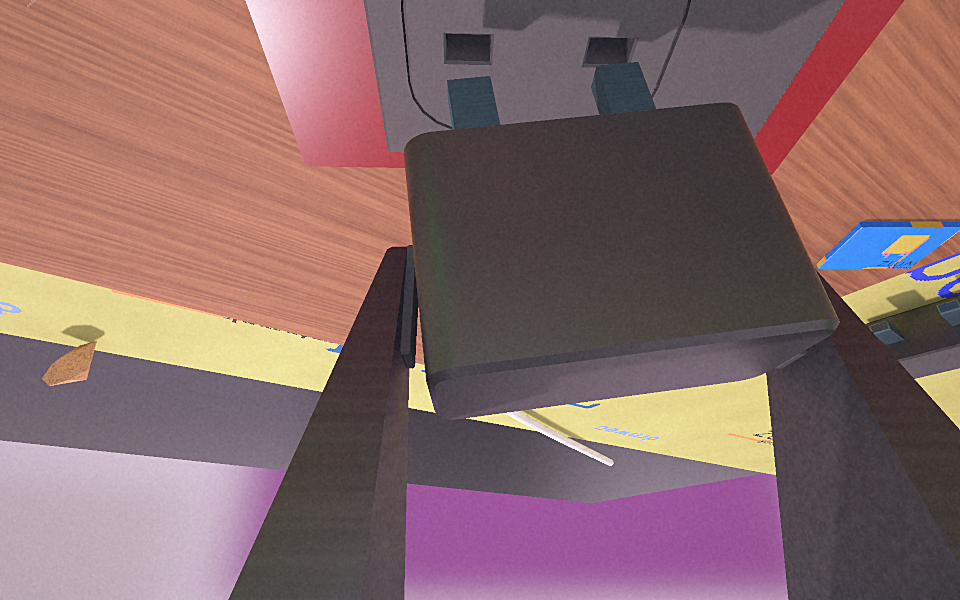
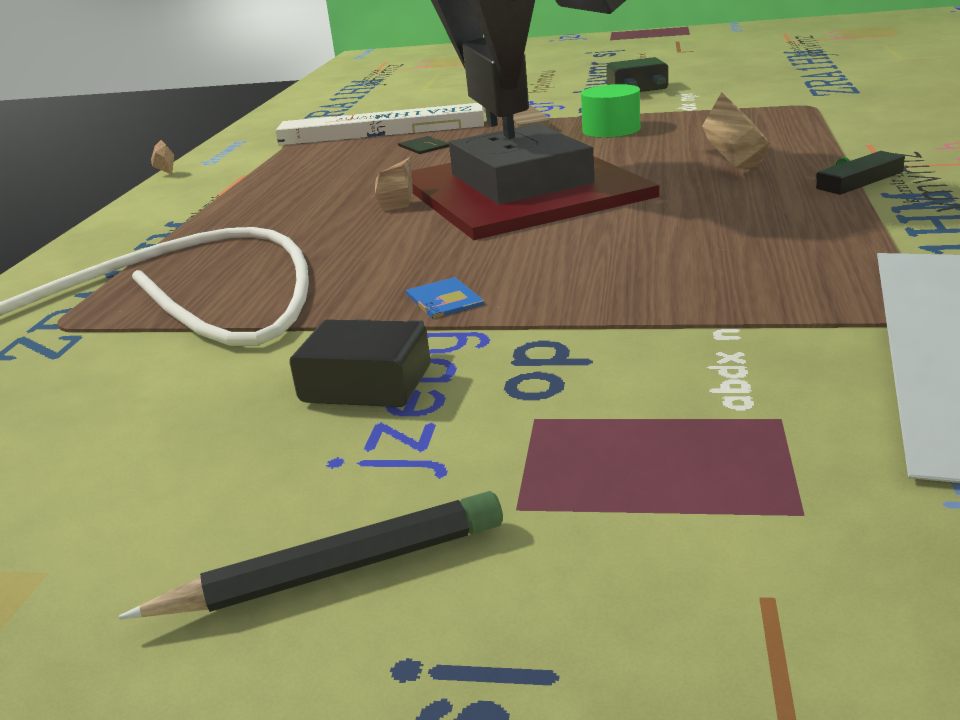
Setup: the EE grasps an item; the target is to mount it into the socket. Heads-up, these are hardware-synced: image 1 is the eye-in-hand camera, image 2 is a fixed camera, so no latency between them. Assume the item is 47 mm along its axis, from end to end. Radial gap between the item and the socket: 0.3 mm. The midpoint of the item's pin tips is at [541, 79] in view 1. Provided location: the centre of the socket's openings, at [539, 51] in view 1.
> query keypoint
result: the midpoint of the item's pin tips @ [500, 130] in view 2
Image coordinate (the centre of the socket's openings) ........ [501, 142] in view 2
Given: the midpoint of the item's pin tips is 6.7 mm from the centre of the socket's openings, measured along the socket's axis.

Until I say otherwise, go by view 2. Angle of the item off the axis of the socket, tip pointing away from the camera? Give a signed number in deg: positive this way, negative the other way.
9
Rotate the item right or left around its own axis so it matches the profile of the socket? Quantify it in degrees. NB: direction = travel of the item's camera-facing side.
left, 2 degrees
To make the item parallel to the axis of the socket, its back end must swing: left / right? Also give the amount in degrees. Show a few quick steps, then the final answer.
Tip at [500, 130]
30 mm back along its center line: [495, 78]
If it were straight, that would be at [496, 76]
The difference has a component of 0.5 px left
At about 1.84 px/mm, that's 0.5 / 1.84 = 0.3 mm
Its back end leans asin(0.3 / 30) = 1° that way, so its tip points right
So: right, 1 degree
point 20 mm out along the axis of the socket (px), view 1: [548, 144]
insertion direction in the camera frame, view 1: [0.00, -0.87, 0.49]
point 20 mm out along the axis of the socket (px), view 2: [498, 107]
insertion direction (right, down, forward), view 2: [0.09, 0.88, 0.46]
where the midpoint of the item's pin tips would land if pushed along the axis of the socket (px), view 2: [501, 142]
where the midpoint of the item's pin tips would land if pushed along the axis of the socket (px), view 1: [538, 50]
